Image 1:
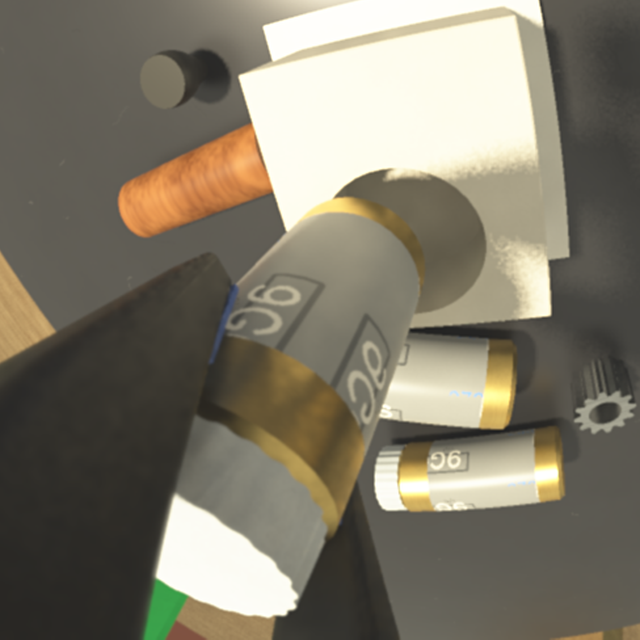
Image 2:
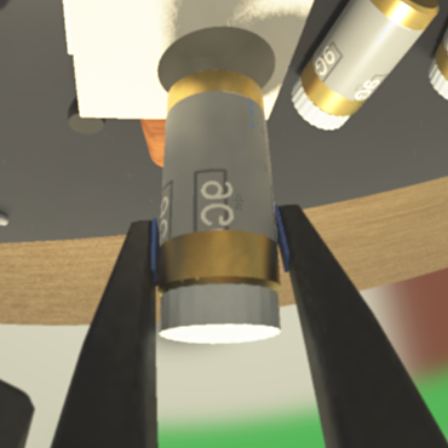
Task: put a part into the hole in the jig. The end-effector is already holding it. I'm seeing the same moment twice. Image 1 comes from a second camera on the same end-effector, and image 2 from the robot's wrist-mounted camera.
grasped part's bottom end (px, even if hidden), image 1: (356, 260)
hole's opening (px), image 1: (401, 246)
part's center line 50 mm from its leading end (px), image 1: (288, 373)
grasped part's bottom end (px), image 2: (215, 97)
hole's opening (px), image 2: (216, 70)
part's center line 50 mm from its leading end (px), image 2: (217, 211)
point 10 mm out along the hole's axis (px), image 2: (219, 90)
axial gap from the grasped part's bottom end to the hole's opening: 3.8 mm
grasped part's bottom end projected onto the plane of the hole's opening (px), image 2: (214, 90)
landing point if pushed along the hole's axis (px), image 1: (360, 253)
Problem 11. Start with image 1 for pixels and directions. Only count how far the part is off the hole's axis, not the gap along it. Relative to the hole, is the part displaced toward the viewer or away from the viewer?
Away from the viewer
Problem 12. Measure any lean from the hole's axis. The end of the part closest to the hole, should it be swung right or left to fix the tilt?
It should be swung left.
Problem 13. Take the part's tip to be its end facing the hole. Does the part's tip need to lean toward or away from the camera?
It needs to lean toward the camera.
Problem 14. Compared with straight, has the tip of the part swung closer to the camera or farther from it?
farther
